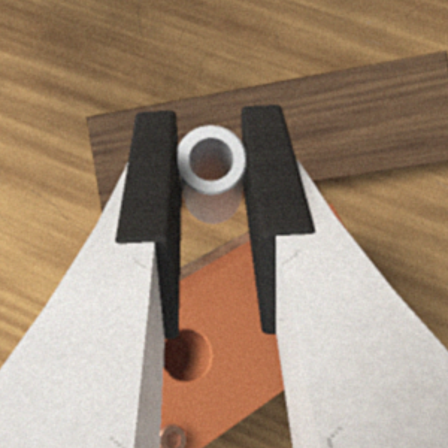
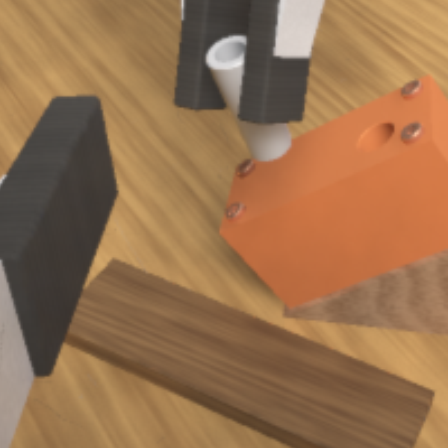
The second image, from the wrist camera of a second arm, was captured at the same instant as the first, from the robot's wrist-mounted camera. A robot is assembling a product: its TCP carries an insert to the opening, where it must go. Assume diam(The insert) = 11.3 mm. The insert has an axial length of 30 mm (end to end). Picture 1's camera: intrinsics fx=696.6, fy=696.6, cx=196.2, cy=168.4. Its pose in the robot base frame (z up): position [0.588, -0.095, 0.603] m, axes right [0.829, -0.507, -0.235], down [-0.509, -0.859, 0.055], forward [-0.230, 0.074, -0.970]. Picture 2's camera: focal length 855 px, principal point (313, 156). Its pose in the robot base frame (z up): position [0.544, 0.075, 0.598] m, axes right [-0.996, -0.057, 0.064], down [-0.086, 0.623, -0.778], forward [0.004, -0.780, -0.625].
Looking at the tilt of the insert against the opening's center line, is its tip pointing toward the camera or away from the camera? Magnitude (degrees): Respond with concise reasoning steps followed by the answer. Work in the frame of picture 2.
If it were straight, the insert would be seen about 64° from end-on
It's seen about 48° from end-on
Its tail end leans 64 - 48 = 16° toward the camera, so its tip points away from the camera
So: away, 16°

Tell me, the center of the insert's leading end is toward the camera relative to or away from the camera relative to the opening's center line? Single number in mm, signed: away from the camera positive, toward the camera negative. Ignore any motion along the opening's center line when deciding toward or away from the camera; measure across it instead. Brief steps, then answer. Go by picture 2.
Picture 2: tip at (269, 144), opening at (375, 136)
Picture 1: tip at (213, 196), opening at (187, 355)
Let g be the gap along the axis, d the offset away from picture 2's camera, and s the offset to the right in picture 2
s ≈ -23.4 mm
In picture 2 it looks 13.9 mm out along the axis: 0.86 g + 0.5 d + 0.03 s = 13.9
In picture 1 it looks 5.1 mm out along the axis: 0.31 g + 0.79 d - 0.53 s = 5.1
Solving: g = 29.0 mm, d = -20.6 mm
So: -20.6

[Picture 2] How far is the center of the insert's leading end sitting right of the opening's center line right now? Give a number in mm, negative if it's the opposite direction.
-23.4

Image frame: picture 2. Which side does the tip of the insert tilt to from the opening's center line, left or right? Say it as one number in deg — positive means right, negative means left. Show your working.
Tip at (269, 144)
30 mm back along its center line: (230, 52)
If it were straight, that would be at (195, 54)
The difference has a component of 29.2 px right
At about 4.41 px/mm, that's 29.2 / 4.41 = 6.6 mm
Its tail end leans asin(6.6 / 30) = 13° that way, so its tip points left
So: -13
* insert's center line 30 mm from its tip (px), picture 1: (211, 159)
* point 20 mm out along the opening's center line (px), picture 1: (217, 355)
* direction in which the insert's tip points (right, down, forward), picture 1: [0.03, 0.23, 0.97]
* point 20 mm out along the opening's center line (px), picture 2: (338, 85)
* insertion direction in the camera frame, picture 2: [0.55, 0.69, 0.48]
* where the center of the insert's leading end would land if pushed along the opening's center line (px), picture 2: (332, 220)
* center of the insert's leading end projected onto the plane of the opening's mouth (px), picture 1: (171, 221)

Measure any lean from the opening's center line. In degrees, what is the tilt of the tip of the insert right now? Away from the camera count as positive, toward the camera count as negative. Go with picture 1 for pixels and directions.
+20°

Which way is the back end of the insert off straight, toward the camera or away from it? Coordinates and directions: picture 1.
Toward the camera, by 20°.

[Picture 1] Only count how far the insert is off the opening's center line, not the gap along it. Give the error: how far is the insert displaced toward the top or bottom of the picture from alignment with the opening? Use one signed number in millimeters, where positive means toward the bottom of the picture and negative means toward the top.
-30.6 mm

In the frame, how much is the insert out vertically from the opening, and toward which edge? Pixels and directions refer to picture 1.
30.6 mm, toward the top edge
